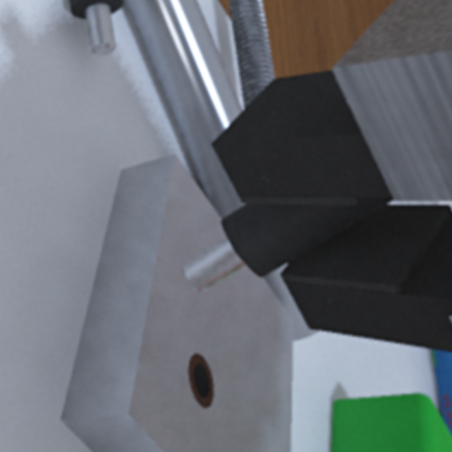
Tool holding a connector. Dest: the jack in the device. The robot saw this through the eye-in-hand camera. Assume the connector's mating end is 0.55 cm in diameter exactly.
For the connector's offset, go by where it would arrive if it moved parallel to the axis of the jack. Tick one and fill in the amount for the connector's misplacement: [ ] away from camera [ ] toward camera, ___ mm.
Toward camera, 9 mm

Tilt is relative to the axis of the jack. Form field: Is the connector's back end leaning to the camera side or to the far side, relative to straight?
The back end leans 6° to the far side.

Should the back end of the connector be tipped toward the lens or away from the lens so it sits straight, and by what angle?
Toward the lens, 6°

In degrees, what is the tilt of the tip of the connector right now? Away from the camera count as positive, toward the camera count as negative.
-6°

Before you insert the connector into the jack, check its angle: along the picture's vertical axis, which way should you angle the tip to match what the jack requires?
Up

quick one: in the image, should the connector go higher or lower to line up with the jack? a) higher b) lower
b

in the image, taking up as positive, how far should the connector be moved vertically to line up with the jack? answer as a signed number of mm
-17 mm

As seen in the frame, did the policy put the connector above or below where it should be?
Above
